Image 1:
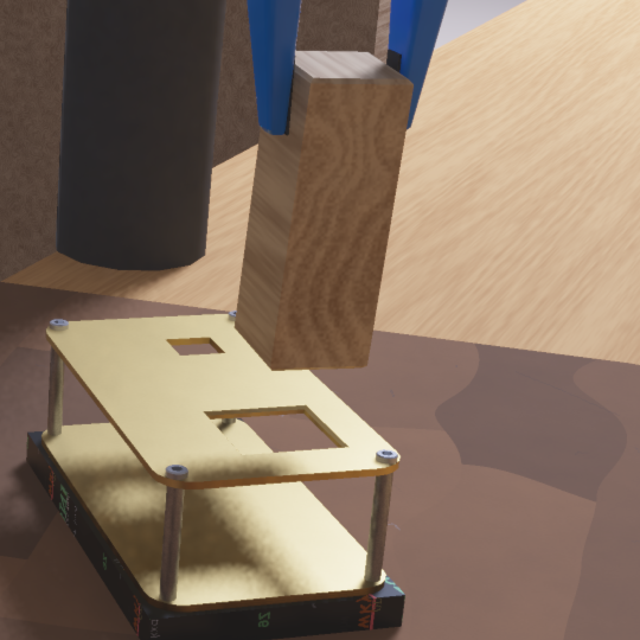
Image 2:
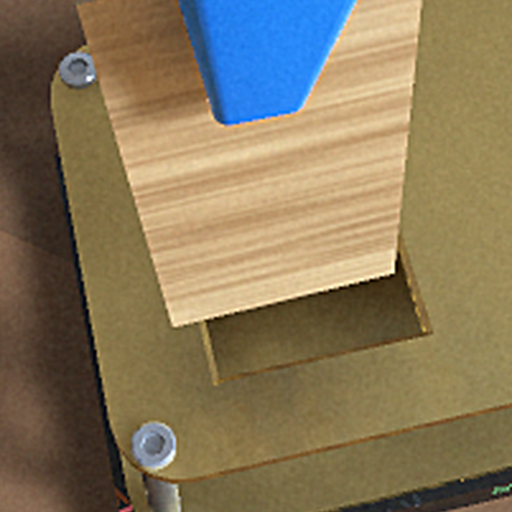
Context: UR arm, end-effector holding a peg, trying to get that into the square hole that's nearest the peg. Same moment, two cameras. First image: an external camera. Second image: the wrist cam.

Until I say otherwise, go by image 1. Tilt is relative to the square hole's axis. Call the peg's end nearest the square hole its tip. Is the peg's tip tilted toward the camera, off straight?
No.
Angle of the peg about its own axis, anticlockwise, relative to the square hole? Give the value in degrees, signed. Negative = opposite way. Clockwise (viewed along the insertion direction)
0.0
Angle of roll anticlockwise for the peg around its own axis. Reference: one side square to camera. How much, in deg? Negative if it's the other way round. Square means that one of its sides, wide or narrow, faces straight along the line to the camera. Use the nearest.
24.9
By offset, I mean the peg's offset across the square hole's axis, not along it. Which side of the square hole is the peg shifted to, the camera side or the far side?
The camera side, 5.4 mm.
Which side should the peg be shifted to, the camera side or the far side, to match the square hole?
The far side, 5.4 mm.
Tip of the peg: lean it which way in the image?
Right
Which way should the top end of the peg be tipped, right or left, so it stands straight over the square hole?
It should be tipped left.
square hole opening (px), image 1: x=274, y=429
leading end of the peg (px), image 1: x=299, y=350
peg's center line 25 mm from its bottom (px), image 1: x=311, y=269
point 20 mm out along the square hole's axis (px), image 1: x=280, y=365
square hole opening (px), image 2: x=296, y=255
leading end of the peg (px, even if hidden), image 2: x=257, y=202
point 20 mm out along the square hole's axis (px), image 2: x=300, y=199
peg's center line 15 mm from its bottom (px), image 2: x=252, y=155
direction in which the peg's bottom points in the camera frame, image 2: [0.06, 0.52, 0.85]
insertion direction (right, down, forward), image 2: [0.00, 0.55, 0.84]
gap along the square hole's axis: 27.3 mm
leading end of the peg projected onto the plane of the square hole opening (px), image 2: x=256, y=279
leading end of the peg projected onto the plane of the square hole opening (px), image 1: x=290, y=437
